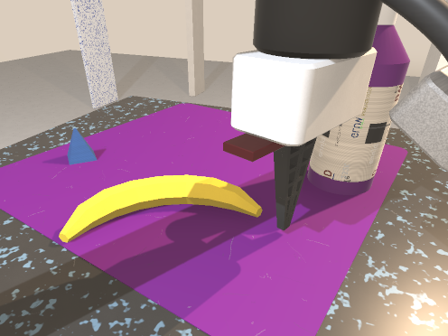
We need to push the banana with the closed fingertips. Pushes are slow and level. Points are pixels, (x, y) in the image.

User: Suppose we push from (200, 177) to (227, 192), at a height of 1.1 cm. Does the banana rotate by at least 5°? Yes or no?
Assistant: Yes

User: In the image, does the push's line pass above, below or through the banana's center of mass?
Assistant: Above it

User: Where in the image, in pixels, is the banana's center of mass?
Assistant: (162, 197)
